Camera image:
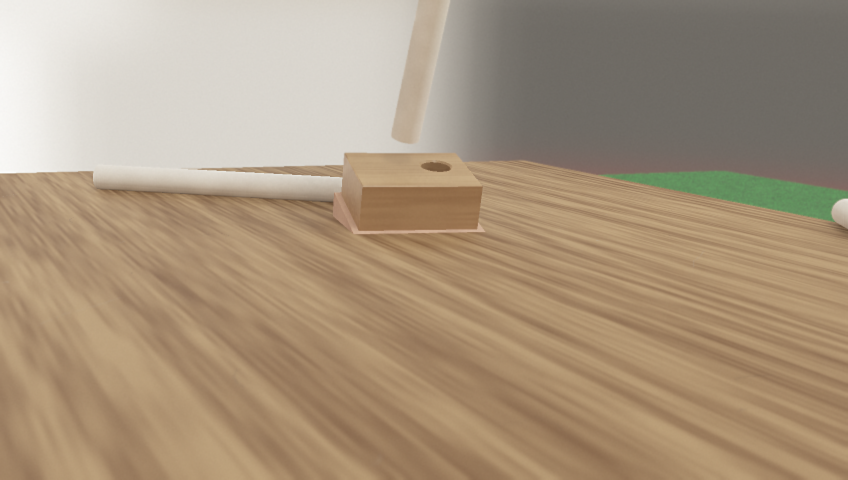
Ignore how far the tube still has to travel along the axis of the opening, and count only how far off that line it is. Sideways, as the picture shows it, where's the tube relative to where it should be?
Too far left
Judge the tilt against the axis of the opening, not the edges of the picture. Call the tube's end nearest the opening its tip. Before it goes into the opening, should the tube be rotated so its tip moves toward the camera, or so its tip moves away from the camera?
It should be rotated so its tip moves toward the camera.
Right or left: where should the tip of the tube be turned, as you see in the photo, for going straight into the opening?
right
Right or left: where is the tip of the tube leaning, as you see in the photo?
left
